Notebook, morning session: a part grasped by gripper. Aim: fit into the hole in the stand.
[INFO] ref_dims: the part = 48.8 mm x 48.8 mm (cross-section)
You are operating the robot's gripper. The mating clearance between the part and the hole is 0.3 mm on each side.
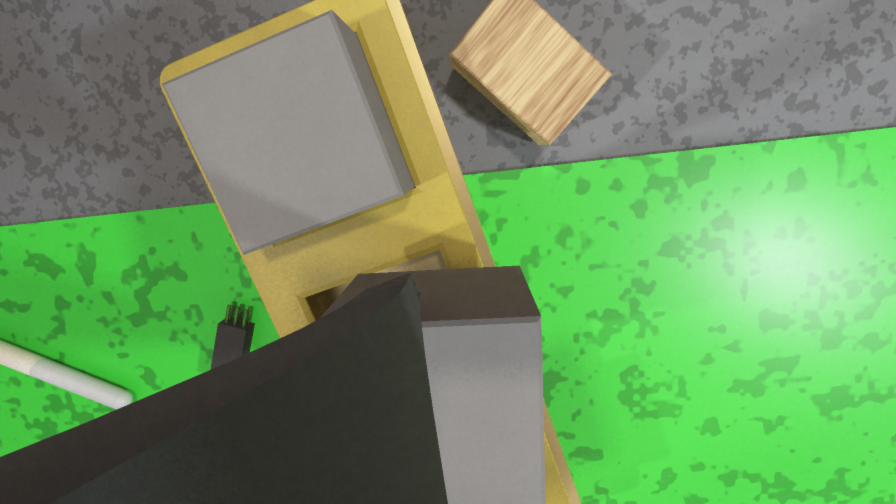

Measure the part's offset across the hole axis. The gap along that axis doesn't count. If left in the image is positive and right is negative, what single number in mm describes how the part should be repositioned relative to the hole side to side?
+14.9 mm
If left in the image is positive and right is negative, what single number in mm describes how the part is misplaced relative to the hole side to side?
-14.9 mm
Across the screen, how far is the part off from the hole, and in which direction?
14.9 mm to the right
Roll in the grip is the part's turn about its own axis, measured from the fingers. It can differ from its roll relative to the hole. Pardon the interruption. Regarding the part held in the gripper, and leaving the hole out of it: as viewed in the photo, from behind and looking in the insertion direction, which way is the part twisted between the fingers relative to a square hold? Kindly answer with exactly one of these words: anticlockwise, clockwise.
clockwise
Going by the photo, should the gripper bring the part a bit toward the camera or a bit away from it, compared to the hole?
A bit away from the camera, 8.3 mm.
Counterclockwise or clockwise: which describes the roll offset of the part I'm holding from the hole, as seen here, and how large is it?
Clockwise, 17°.
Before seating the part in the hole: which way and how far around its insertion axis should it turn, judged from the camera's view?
counterclockwise 17°
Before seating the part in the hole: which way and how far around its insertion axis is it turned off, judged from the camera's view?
clockwise 17°
